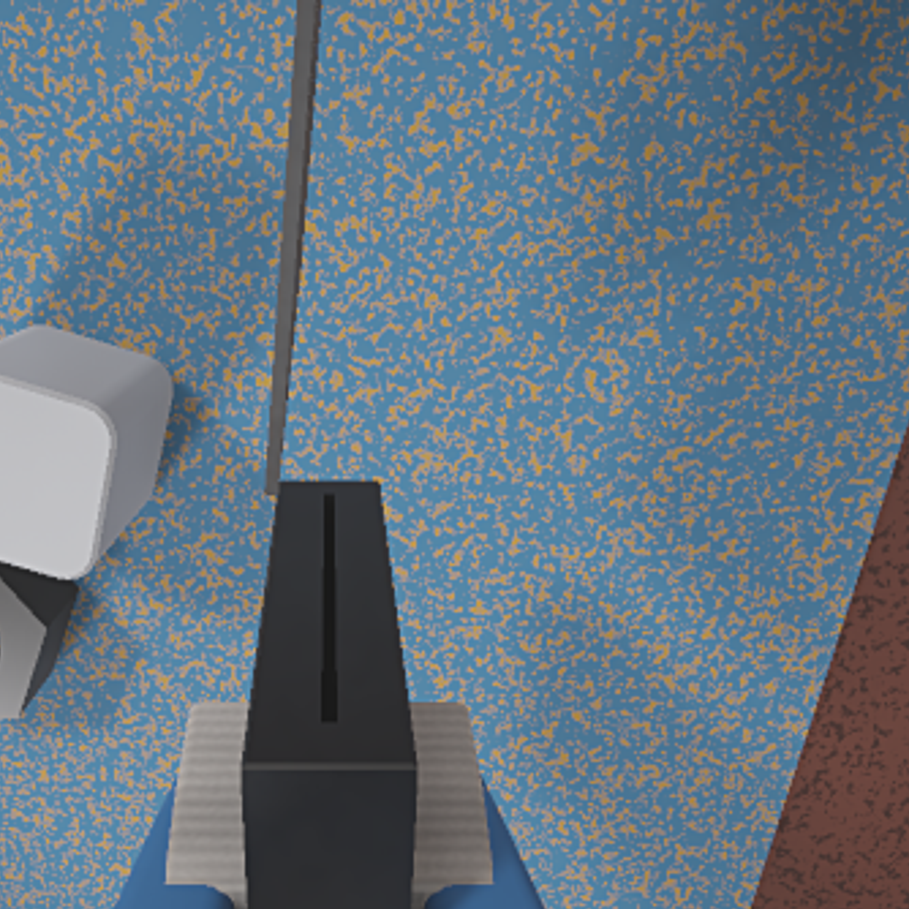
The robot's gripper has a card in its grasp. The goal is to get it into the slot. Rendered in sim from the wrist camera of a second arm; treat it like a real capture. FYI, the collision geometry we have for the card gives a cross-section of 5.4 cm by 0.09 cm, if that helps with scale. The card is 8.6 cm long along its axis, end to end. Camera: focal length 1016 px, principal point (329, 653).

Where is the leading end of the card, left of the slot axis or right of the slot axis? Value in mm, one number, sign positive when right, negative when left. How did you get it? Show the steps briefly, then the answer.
Leading end at (287, 353), slot at (329, 582)
Gap along the axis ≈ 25.0 mm
Pushed straight in, it lands at (292, 612)
Its miss has a component of 37.1 px left
Scale that way ≈ 9.87 px/mm
Offset = 37.1 / 9.87 = 3.8 mm
Answer: -3.8
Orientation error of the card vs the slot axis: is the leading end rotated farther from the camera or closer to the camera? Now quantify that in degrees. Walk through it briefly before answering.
If it were straight, the card would be seen about 78° from end-on
It's seen about 70° from end-on
Its back end leans 78 - 70 = 8° closer to the camera, so its leading end points farther from the camera
Answer: Farther, 8 degrees
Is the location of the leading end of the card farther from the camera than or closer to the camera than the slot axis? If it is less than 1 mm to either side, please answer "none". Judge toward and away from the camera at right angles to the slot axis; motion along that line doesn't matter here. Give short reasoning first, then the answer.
Leading end at (287, 353), slot at (329, 582)
Gap along the axis ≈ 25.0 mm
Pushed straight in, it lands at (292, 612)
Its miss has a component of 29.6 px closer to the camera
Scale that way ≈ 4.23 px/mm
Offset = 29.6 / 4.23 = 7.0 mm
Answer: Closer
